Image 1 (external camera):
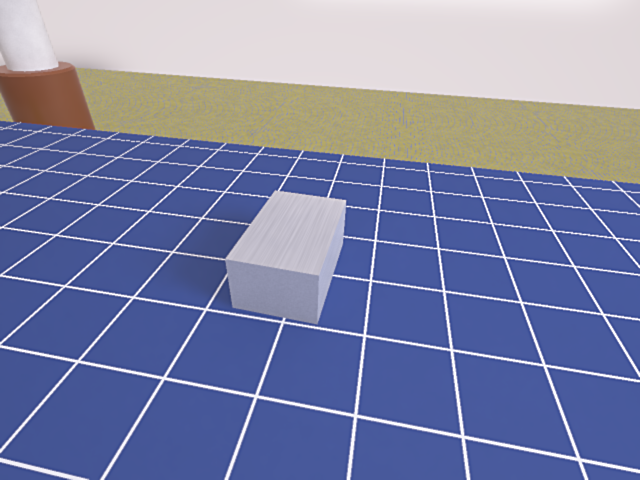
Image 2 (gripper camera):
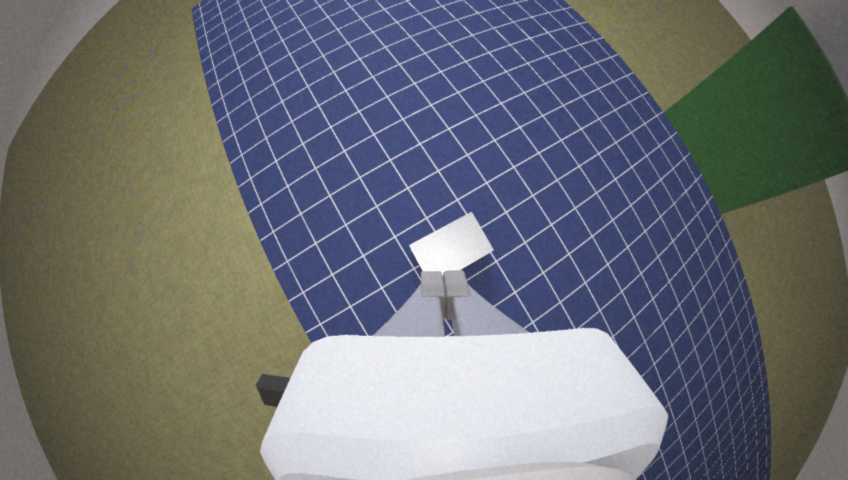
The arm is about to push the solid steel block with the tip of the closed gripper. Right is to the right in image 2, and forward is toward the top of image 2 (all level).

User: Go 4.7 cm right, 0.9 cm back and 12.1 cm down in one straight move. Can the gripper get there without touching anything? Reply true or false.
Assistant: true
